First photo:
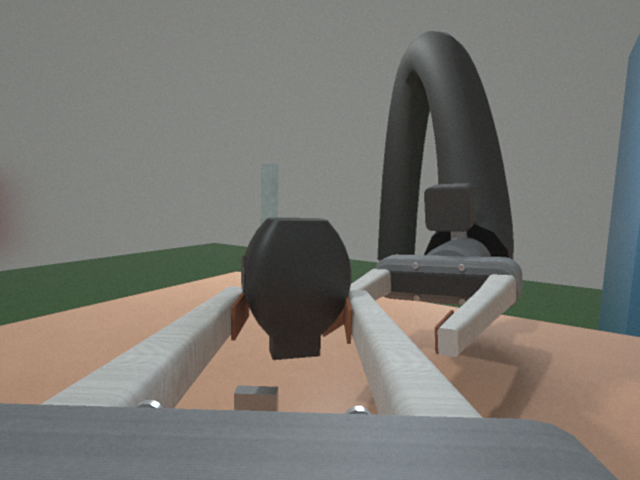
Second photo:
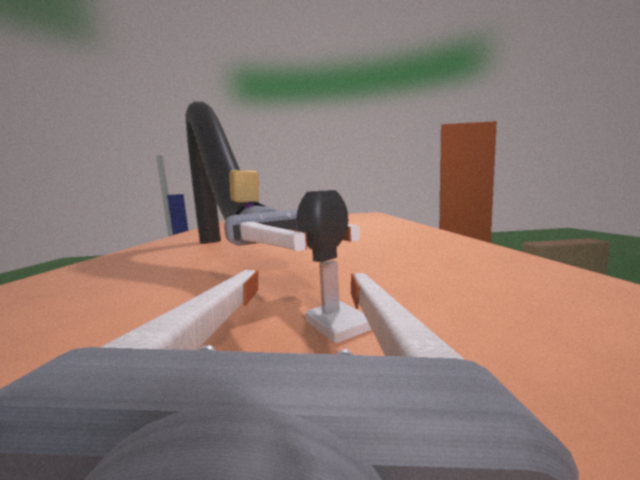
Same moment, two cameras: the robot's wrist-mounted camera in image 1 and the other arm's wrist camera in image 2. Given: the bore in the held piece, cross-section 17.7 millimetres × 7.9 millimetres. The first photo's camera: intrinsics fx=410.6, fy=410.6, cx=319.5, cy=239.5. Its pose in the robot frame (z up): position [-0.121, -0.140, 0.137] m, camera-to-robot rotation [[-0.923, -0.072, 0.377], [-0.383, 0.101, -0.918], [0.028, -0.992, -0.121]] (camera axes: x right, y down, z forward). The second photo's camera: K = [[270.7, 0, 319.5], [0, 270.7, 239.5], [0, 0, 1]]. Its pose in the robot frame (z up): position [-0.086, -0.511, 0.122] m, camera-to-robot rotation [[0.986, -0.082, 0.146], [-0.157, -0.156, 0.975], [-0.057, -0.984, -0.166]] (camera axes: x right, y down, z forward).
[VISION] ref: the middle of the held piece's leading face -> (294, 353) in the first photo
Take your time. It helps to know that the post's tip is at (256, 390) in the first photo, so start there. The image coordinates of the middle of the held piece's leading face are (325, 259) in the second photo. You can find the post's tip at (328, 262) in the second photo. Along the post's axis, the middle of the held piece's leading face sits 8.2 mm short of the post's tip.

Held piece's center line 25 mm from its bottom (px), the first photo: (295, 296)
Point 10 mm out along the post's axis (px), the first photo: (256, 365)

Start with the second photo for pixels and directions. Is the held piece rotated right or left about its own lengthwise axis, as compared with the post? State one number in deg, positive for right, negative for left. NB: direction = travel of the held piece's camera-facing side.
+15.9

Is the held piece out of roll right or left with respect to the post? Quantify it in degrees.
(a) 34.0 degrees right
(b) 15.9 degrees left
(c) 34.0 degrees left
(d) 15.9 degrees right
d
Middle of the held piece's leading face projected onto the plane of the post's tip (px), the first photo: (294, 372)

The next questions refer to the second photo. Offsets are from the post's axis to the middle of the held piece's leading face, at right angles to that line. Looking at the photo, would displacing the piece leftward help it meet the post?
No
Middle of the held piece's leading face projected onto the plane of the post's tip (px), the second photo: (325, 268)

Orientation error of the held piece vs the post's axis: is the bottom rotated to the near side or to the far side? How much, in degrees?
0.0 degrees

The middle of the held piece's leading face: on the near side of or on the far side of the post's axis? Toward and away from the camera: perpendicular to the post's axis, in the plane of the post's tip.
Near side
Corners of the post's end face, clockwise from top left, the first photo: (237, 385), (278, 386), (276, 394), (233, 393)
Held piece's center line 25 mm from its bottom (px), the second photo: (323, 230)

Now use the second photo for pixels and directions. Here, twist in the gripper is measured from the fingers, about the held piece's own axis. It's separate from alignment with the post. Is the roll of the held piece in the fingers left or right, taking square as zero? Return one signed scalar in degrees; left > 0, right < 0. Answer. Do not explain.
-15.9
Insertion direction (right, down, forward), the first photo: [-0.03, 0.99, 0.12]
